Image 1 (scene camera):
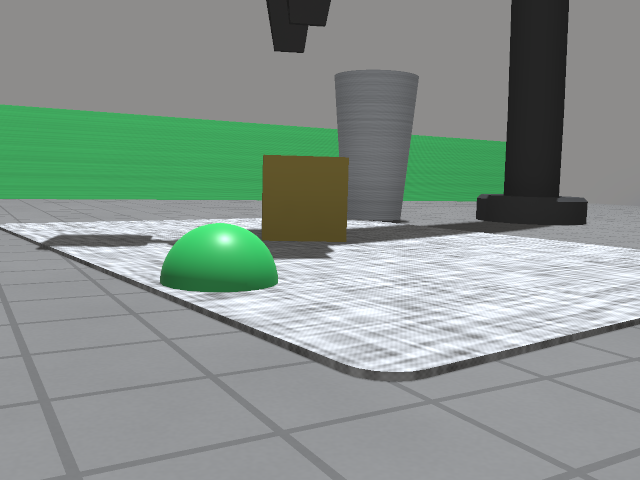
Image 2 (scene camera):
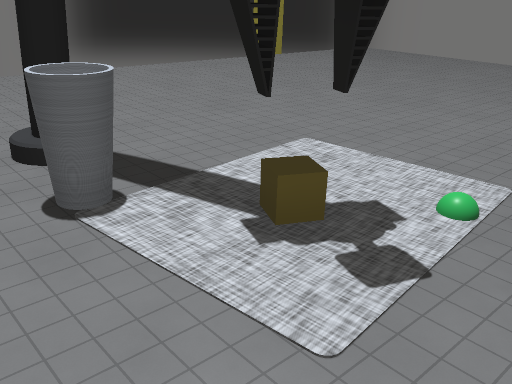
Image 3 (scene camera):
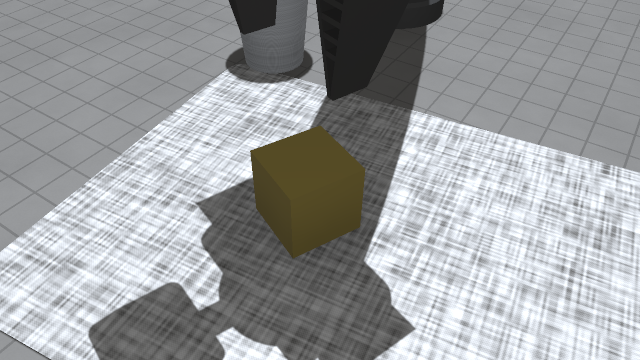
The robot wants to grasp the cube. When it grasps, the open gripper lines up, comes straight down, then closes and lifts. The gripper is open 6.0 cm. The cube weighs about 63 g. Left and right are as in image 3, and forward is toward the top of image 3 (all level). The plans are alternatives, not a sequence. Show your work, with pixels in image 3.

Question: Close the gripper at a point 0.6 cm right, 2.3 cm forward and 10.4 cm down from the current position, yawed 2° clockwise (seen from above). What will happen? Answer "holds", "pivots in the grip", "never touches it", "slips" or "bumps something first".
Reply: Open fingertips: (287, 171) and (345, 232)
Their height above the table: -0.5 cm
Way in: a finger hits the cube at (335, 174).
Answer: bumps something first

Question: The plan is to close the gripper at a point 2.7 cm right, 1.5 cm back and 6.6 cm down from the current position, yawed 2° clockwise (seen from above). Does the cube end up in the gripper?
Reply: Open fingertips: (321, 165) and (399, 239)
Their height above the table: 3.3 cm
Way in: a finger hits the cube at (334, 147).
Answer: No

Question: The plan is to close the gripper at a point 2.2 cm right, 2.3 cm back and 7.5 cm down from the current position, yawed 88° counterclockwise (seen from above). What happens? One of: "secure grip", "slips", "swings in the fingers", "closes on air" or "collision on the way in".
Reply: Open fingertips: (293, 252) and (395, 200)
Their height above the table: 2.4 cm
Way in: clear.
Between the pads: nothing. They close 0.5 cm to the side of it.
Answer: closes on air

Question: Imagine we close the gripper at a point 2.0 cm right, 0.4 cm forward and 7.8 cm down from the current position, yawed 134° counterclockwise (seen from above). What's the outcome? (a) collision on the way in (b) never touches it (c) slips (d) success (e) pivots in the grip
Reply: Open fingertips: (332, 233) and (348, 154)
Their height above the table: 2.1 cm
Way in: clear.
The fingers overlap it by 2.0 cm from their tips.
They meet a corner or a slope.
That's too steep for friction to hold.
Answer: c
